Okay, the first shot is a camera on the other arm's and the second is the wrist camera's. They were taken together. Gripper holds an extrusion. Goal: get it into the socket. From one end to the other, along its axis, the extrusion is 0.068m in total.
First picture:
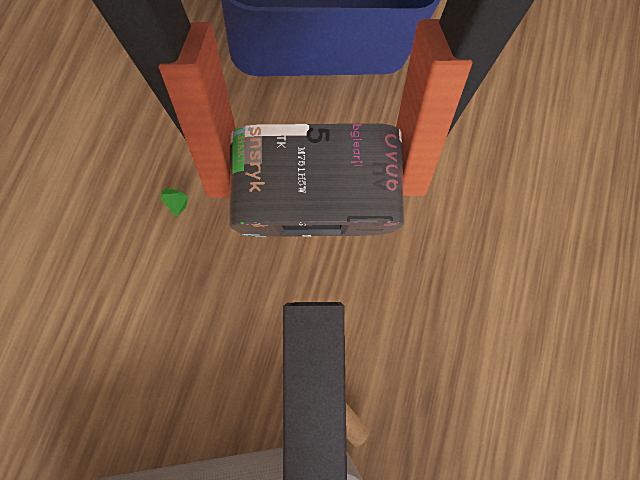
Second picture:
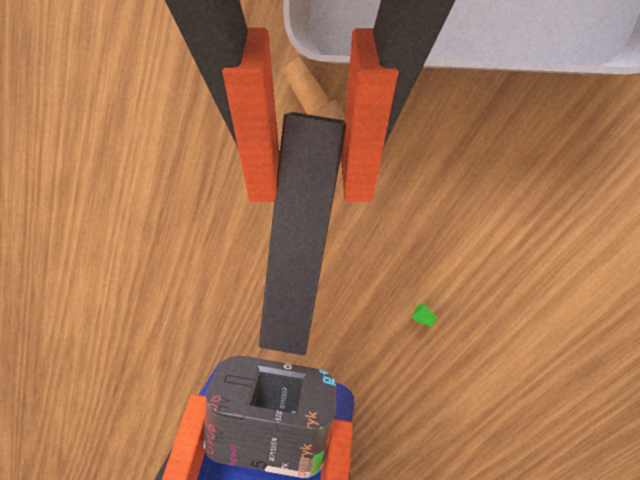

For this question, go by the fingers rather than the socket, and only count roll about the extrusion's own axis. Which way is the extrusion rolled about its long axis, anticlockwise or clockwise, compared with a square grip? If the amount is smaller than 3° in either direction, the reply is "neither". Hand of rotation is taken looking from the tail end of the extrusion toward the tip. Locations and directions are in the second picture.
Clockwise
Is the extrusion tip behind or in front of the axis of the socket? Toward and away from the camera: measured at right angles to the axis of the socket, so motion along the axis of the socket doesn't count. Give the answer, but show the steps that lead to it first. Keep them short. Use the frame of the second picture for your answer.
The second picture: tip at [285, 336], socket at [278, 388]
The first picture: tip at [313, 303], socket at [311, 230]
Let g be the gap along the axis, d the offset away from the second picture's camera, and s the offset to the right in the second picture
s ≈ -0.1 mm
In the second picture it looks 15.8 mm out along the axis: 0.7 g + 0.71 d = 15.8
In the first picture it looks 19.2 mm out along the axis: 0.99 g + 0.13 d + 0.01 s = 19.2
Solving: g = 18.9 mm, d = 3.6 mm
Answer: Behind
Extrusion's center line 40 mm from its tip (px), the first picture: [315, 464]
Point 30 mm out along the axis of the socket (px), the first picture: [313, 349]
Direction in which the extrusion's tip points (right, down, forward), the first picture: [-0.01, -1.00, 0.09]
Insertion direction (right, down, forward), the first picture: [-0.01, -1.00, 0.09]
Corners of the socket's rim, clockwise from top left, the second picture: [260, 368], [303, 376], [298, 411], [249, 402]
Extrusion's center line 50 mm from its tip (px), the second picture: [307, 187]
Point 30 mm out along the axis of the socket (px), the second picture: [288, 314]
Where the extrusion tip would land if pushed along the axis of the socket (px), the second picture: [279, 381]
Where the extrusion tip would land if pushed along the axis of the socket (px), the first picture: [313, 232]
